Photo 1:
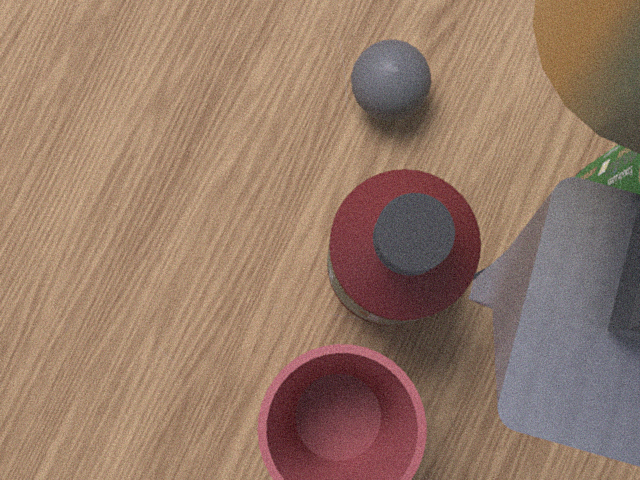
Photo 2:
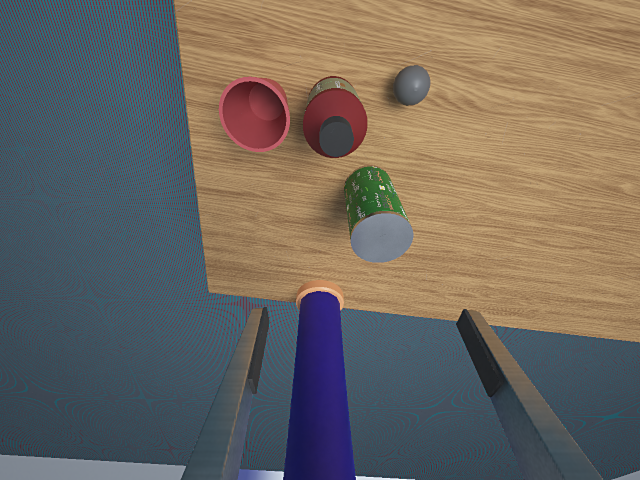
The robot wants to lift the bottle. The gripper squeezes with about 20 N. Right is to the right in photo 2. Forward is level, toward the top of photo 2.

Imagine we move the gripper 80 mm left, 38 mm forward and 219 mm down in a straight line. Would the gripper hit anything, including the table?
No
